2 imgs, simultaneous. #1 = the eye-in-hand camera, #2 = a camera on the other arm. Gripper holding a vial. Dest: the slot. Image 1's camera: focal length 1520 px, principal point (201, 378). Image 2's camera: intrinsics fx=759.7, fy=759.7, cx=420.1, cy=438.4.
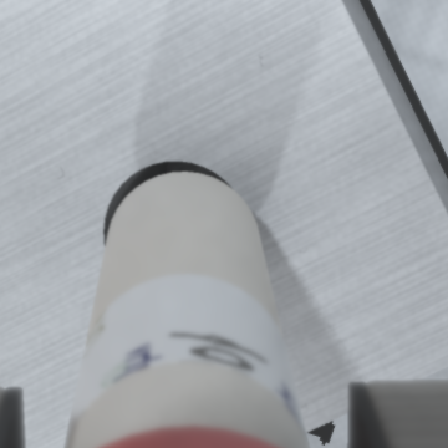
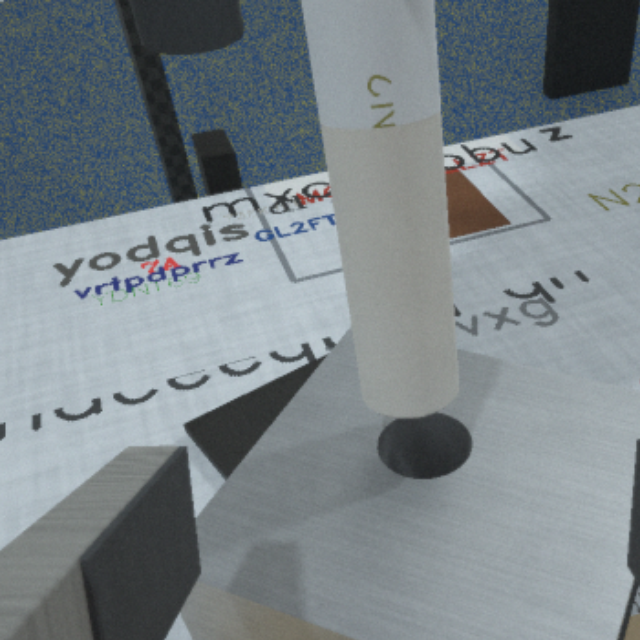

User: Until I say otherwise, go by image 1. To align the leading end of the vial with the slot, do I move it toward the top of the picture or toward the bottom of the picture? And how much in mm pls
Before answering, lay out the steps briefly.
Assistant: Leading end at (183, 246), slot at (176, 235)
Gap along the axis ≈ 11.9 mm
Pushed straight in, it lands at (197, 231)
Its miss has a component of 3.9 px toward the top of the picture
Scale that way ≈ 7.51 px/mm
Offset = 3.9 / 7.51 = 0.5 mm
Answer: 0.5 mm down

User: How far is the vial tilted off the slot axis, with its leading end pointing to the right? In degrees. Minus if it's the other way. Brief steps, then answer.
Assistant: Leading end at (183, 246)
50 mm back along its center line: (185, 368)
If it were straight, that would be at (100, 331)
The difference has a component of 83.0 px to the right
At about 10.57 px/mm, that's 83.0 / 10.57 = 7.9 mm
Its rear end leans asin(7.9 / 50) = 9° that way, so its leading end points to the left
Answer: -9

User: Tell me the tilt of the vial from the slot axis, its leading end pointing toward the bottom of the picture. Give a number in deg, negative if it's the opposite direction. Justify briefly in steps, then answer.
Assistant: Leading end at (183, 246)
50 mm back along its center line: (185, 368)
If it were straight, that would be at (100, 331)
The difference has a component of 35.5 px toward the bottom of the picture
At about 10.46 px/mm, that's 35.5 / 10.46 = 3.4 mm
Its rear end leans asin(3.4 / 50) = 4° that way, so its leading end points toward the top of the picture
Answer: -4
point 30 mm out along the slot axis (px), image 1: (134, 275)
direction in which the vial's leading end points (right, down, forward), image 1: [-0.01, -0.31, 0.95]
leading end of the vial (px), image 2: (411, 394)
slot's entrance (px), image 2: (424, 443)
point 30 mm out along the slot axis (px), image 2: (418, 324)
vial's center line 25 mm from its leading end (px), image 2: (398, 274)
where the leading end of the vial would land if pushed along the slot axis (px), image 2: (414, 437)

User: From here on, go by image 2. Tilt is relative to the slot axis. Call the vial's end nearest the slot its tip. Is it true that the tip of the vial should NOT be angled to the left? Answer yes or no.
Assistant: no

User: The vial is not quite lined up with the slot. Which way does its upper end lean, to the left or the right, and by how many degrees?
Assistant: To the left, 2°
